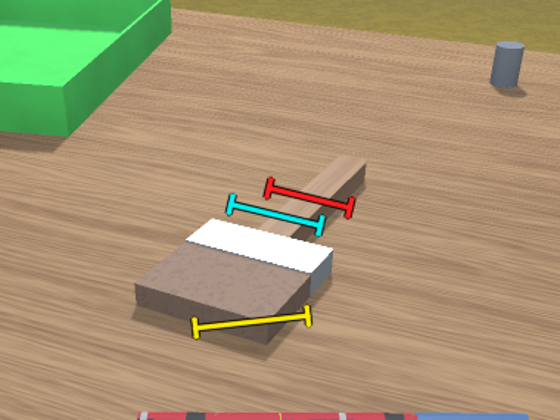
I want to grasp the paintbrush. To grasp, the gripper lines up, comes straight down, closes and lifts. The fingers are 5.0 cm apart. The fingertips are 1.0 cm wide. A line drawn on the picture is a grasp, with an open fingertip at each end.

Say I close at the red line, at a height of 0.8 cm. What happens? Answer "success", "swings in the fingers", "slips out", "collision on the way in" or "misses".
success
